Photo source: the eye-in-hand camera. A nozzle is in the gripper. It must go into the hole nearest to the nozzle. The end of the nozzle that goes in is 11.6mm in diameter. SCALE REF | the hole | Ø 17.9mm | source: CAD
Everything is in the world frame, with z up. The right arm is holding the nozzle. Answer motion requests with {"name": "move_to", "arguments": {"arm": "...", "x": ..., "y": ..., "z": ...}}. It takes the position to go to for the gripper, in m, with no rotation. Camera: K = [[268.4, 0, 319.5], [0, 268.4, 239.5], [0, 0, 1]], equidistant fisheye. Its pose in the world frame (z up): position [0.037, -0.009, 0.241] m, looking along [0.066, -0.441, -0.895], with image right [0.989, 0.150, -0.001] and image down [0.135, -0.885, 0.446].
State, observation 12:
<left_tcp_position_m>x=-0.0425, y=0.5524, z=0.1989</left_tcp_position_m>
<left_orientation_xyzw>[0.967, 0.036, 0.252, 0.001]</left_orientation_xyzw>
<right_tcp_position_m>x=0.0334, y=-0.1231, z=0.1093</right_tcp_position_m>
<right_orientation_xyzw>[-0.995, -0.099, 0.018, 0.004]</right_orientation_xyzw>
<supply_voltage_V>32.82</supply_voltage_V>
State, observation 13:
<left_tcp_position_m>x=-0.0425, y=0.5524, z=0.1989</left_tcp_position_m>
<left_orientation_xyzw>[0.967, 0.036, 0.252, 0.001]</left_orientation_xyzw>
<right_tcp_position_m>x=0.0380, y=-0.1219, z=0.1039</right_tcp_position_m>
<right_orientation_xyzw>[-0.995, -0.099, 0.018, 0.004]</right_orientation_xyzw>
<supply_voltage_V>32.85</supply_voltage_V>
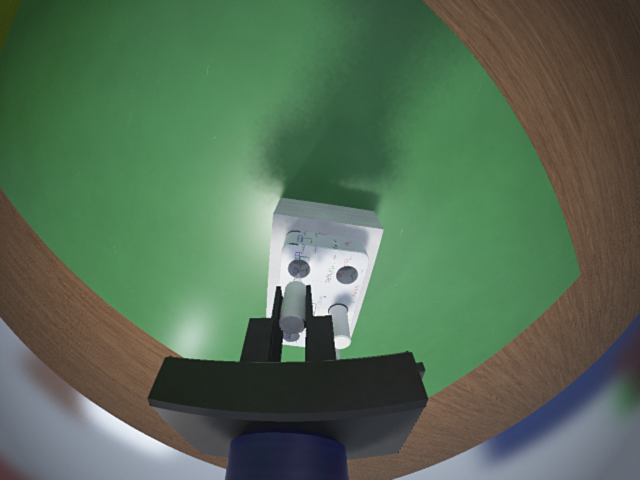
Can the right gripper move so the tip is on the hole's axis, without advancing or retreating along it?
{"name": "move_to", "arguments": {"arm": "right", "x": 0.0380, "y": -0.1220, "z": 0.1039}}

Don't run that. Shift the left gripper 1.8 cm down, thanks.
{"name": "move_to", "arguments": {"arm": "left", "x": -0.0425, "y": 0.5524, "z": 0.1809}}
